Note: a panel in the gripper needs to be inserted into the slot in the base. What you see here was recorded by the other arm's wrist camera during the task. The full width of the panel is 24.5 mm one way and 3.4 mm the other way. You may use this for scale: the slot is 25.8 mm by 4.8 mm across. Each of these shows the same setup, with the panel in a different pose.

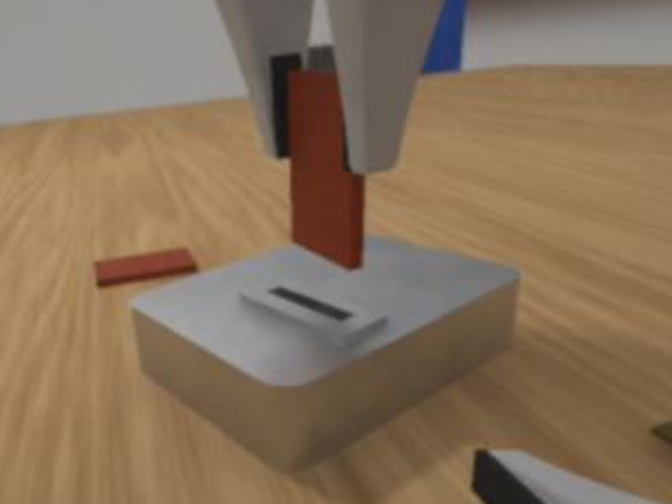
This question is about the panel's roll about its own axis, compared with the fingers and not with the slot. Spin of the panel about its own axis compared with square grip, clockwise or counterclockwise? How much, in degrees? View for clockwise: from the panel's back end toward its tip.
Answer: 0°
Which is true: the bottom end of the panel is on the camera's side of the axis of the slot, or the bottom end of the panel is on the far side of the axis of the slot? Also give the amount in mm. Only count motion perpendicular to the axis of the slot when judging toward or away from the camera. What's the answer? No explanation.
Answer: far side, 3.9 mm
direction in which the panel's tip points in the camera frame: [0.08, 0.90, 0.43]

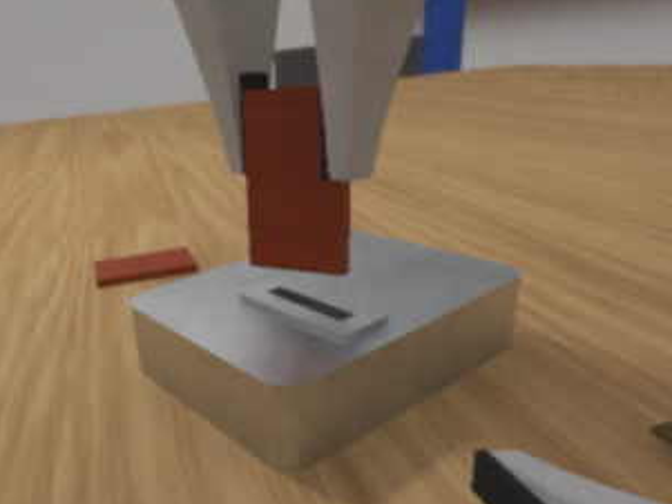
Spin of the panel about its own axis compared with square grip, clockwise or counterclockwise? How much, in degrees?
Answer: counterclockwise, 19°
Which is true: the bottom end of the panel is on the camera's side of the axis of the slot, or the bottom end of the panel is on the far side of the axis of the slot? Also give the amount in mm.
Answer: far side, 1.2 mm
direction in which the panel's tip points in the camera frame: [0.06, 0.95, 0.32]

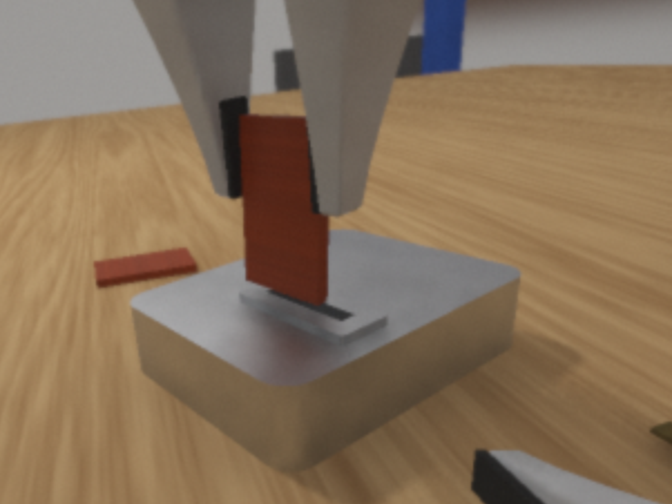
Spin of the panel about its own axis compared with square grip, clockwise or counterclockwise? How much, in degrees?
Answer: 0°
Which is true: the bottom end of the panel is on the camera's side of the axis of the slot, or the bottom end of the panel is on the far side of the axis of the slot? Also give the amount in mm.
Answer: far side, 2.1 mm
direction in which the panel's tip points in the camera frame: [0.06, 0.92, 0.39]
